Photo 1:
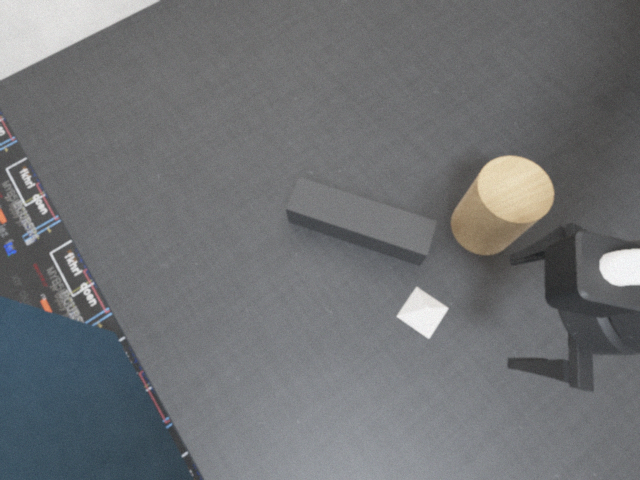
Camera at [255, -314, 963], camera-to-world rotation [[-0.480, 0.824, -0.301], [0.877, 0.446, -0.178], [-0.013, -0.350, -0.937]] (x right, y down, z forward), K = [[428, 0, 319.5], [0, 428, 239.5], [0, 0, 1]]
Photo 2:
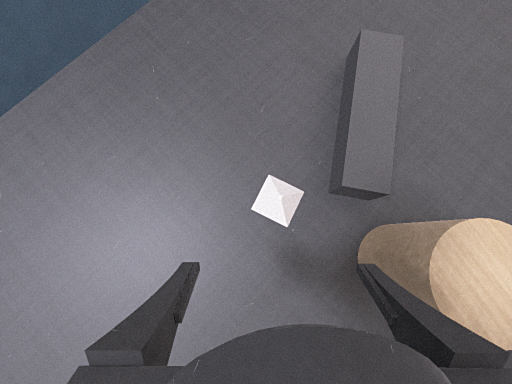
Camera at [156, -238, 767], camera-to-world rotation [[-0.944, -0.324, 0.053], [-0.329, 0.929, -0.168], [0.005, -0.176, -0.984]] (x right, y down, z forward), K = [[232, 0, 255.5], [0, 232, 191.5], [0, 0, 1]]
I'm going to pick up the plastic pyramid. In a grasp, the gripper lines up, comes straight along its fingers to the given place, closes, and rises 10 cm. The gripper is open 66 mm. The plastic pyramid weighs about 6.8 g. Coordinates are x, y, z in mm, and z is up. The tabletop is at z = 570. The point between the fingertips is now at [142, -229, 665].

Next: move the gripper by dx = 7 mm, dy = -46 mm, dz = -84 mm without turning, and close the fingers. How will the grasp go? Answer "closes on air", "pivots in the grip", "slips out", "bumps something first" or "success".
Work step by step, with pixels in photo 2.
Open fingertips: [237, 192] and [318, 193]
Their height above the table: 11 mm
Way in: clear.
The fingers overlap it by 9 mm from their tips.
They meet a corner or a slope.
That's too steep for friction to hold.
Answer: slips out
